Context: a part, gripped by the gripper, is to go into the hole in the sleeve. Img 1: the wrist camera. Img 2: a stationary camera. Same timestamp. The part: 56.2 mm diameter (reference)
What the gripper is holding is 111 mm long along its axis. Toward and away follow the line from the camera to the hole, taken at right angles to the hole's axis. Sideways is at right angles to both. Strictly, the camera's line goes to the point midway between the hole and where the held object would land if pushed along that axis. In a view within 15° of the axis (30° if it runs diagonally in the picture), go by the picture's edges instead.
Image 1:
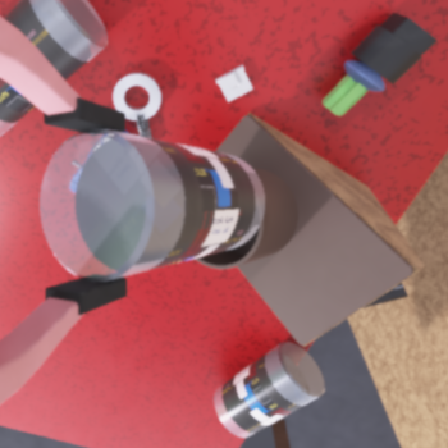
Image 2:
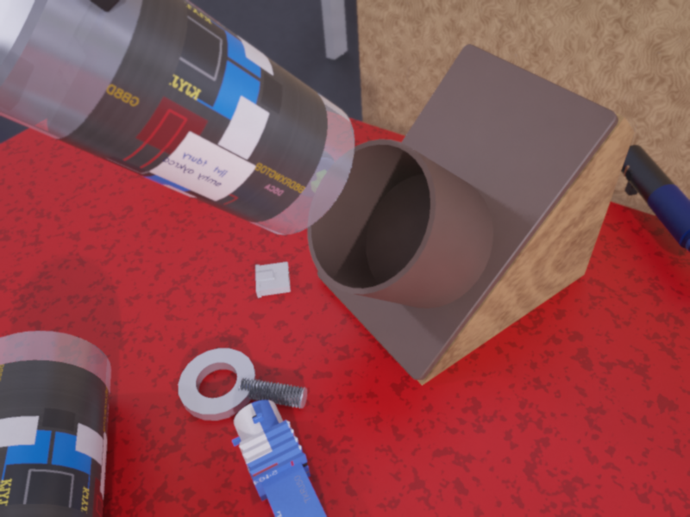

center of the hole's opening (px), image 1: (214, 218)
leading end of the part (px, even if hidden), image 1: (217, 201)
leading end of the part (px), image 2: (305, 170)
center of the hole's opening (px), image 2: (366, 215)
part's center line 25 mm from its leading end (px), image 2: (257, 144)
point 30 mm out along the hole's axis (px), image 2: (318, 196)
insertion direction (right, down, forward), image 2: [0.62, 0.18, 0.76]
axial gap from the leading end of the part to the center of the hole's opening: 23.1 mm
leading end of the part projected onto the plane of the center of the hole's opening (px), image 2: (341, 186)
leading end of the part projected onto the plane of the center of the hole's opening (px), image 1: (237, 199)
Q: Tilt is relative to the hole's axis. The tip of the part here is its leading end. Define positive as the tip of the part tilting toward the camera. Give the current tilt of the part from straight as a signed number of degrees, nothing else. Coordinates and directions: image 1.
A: -8
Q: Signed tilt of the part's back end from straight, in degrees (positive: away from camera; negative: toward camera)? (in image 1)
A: -8°
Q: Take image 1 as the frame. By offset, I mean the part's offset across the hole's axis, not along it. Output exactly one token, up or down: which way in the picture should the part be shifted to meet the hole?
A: down
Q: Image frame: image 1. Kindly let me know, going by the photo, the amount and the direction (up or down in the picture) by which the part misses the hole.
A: Up, 10.1 mm
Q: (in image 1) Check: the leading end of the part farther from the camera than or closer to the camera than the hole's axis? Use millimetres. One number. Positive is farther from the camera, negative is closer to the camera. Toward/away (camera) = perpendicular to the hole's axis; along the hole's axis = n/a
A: -18.2
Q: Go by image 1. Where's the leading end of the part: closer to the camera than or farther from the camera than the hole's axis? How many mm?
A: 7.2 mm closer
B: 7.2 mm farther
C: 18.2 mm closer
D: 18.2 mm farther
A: C
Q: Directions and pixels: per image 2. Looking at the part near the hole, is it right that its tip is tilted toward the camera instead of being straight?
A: Yes
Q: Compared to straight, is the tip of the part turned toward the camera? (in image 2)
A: Yes
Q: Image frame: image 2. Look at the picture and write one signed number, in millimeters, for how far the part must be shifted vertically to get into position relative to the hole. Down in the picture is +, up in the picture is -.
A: +7.2 mm
